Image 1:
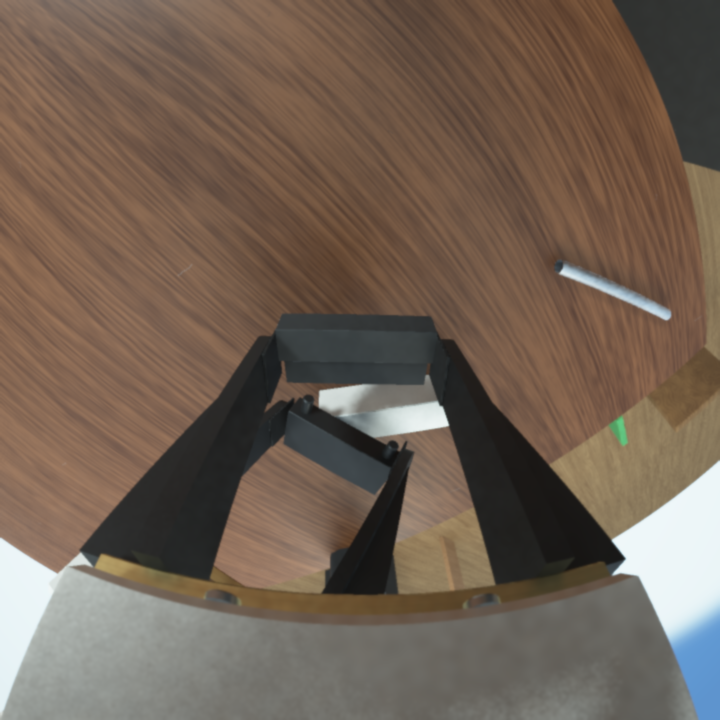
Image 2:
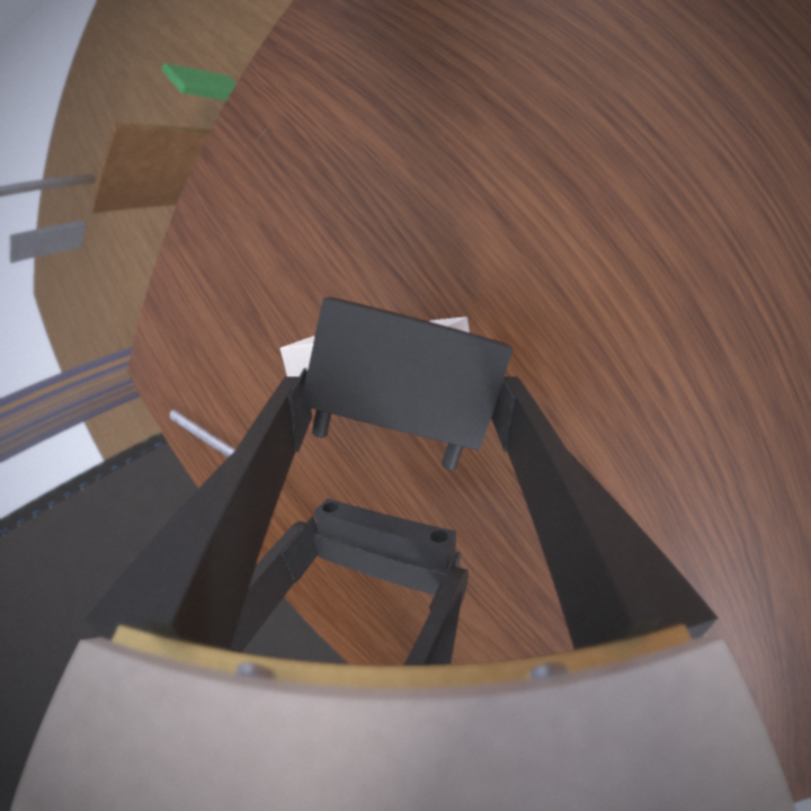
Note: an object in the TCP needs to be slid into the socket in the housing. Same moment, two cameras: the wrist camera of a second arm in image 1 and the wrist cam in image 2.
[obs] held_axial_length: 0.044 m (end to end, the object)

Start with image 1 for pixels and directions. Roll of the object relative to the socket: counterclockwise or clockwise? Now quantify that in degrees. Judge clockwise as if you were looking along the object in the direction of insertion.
23° counterclockwise
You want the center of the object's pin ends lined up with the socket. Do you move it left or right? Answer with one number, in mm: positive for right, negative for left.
2
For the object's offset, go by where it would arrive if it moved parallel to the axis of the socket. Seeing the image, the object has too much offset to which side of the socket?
The left
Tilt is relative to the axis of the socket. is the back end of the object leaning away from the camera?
yes
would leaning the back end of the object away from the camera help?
no
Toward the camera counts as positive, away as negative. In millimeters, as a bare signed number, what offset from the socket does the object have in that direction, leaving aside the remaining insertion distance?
-3
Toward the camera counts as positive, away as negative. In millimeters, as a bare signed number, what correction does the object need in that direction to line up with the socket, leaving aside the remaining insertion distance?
3
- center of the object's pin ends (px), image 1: (350, 421)
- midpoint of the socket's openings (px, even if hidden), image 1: (355, 376)
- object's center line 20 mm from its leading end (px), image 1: (341, 442)
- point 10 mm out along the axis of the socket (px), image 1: (355, 396)
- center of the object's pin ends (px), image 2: (384, 451)
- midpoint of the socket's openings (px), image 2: (381, 521)
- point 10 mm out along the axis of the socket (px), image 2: (379, 499)
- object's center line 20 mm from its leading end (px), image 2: (399, 394)
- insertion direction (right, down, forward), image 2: [0.04, 0.92, 0.38]
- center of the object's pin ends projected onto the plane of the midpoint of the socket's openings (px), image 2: (389, 518)
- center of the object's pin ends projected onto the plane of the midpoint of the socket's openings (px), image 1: (351, 372)
